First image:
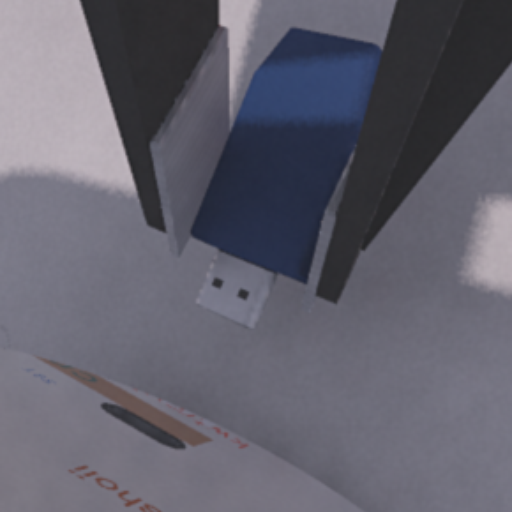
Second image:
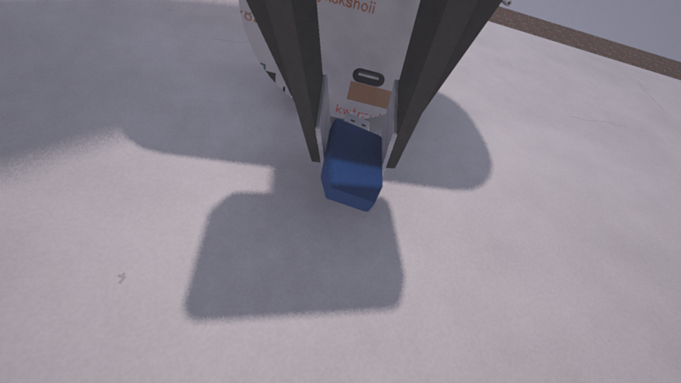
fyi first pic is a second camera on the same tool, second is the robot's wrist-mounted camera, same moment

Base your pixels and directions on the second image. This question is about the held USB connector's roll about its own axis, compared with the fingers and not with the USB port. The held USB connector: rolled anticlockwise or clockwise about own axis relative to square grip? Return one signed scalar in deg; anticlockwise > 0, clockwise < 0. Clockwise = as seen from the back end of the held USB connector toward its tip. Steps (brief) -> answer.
Across its tip, its midline runs from (344, 114) to (368, 124)
Square in the fingers, that would run from (343, 118) to (370, 121)
So it's rolled about 21° clockwise
Final answer: -21

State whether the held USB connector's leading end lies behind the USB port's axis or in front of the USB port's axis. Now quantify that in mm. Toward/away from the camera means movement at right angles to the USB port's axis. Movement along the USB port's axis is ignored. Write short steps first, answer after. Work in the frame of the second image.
The second image: tip at (357, 119), USB port at (368, 77)
The first image: tip at (224, 317), USB port at (142, 425)
Let g be the gap along the axis, d the offset away from the second image's camera, and s the offset to the right in the second image
s ≈ -1.7 mm
In the second image it looks 12.4 mm out along the axis: 0.43 g + 0.9 d + 0.02 s = 12.4
In the first image it looks 14.9 mm out along the axis: 0.96 g + 0.26 d + 0.06 s = 14.9
Solving: g = 13.7 mm, d = 7.3 mm
Final answer: behind, 7.3 mm

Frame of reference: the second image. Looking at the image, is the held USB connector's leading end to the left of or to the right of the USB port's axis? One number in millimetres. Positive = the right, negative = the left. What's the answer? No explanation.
-1.7

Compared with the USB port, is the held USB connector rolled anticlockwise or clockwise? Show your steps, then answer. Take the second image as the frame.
Across its tip, its midline runs from (344, 114) to (368, 124)
Matched to the USB port, that would run from (344, 117) to (369, 122)
So it's rolled about 11° clockwise
Final answer: clockwise

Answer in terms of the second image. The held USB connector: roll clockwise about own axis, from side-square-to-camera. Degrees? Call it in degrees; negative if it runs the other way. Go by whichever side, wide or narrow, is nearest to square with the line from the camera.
21

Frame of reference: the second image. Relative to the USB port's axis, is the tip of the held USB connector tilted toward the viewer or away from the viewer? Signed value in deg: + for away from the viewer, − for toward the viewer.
0

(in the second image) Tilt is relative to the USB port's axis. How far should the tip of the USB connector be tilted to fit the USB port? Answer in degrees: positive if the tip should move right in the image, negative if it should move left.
+2°

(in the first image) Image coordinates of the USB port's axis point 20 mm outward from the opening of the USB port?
(220, 254)

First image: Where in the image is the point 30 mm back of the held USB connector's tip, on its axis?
(328, 67)

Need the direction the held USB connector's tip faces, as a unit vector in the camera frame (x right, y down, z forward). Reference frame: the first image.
[-0.38, 0.92, 0.09]

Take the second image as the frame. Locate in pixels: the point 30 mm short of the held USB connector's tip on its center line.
(350, 191)

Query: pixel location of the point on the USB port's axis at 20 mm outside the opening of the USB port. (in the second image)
(364, 111)

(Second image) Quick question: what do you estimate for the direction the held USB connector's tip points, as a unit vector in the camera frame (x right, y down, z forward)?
[0.09, -0.74, 0.67]

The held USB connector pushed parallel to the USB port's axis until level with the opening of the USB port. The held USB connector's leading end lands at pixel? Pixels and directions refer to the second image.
(360, 97)

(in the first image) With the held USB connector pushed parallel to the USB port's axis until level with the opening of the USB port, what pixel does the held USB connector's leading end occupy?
(175, 423)
